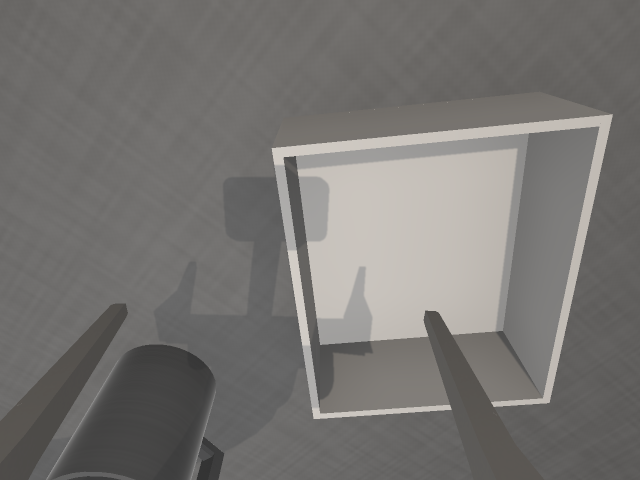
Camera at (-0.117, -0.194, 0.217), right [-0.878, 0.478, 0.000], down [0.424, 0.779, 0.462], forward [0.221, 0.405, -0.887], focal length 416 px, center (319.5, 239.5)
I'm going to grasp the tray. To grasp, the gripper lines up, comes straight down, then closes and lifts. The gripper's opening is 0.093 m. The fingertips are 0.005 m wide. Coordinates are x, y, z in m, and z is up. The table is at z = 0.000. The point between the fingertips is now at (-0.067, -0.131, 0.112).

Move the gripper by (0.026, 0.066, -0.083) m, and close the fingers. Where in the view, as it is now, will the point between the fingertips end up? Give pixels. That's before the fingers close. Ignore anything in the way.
(311, 321)

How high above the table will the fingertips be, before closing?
0.029 m

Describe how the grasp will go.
It's held firmly, and lifts cleanly.

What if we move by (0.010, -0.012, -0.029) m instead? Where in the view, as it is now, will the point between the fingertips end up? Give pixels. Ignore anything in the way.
(244, 251)

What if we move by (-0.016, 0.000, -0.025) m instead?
(321, 251)
